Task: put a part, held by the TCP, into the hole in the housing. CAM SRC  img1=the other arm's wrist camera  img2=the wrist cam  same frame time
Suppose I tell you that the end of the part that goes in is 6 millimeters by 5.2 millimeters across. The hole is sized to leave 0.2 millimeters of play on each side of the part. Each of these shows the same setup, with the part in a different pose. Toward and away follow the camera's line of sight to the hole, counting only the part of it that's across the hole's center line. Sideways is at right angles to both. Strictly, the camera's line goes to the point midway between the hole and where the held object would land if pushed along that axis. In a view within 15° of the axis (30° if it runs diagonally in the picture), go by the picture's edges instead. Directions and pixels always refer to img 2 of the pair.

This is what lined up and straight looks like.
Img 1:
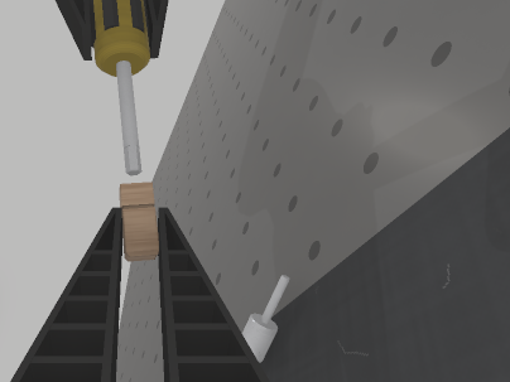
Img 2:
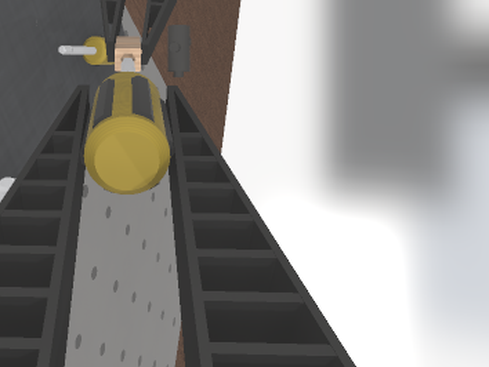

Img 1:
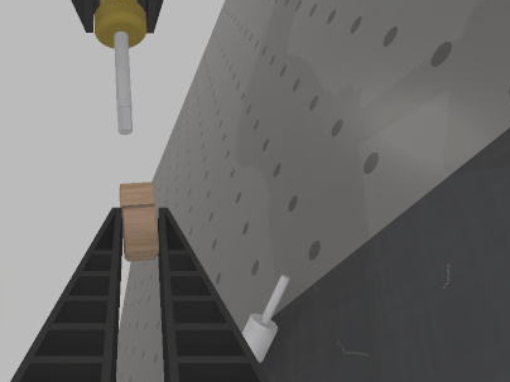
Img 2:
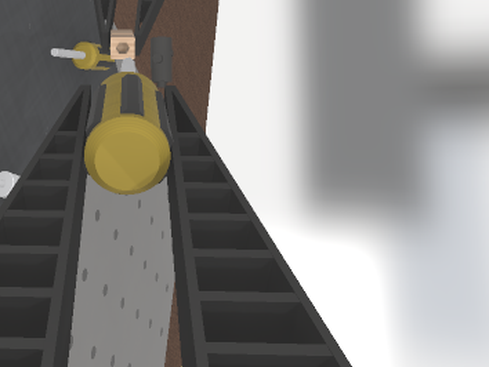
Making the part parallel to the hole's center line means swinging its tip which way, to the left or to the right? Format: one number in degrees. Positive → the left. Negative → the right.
3
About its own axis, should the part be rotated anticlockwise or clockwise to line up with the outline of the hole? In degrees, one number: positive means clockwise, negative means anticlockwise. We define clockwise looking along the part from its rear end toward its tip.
16
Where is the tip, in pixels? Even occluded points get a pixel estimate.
(128, 63)

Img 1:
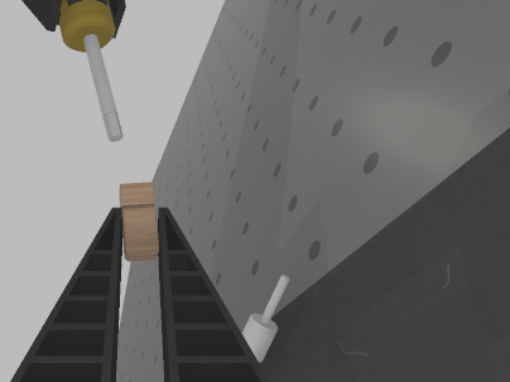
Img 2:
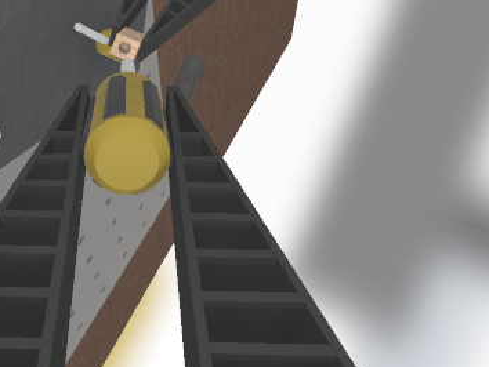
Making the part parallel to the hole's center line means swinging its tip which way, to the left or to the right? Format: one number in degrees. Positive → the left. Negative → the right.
-8
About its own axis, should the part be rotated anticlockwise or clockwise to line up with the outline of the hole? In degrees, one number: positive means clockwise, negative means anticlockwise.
3
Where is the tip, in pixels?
(127, 63)

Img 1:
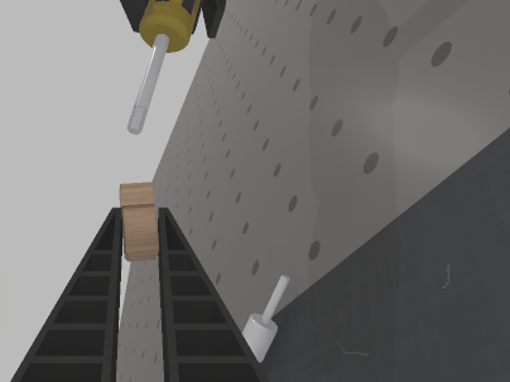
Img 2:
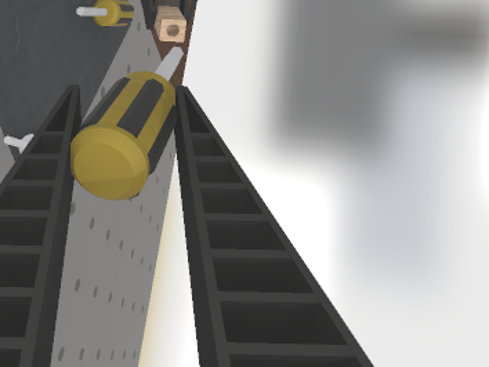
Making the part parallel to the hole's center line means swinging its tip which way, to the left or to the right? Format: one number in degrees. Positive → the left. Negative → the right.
18
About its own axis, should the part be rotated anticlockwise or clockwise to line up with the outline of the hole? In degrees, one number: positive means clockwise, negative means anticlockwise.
1
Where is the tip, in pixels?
(176, 52)
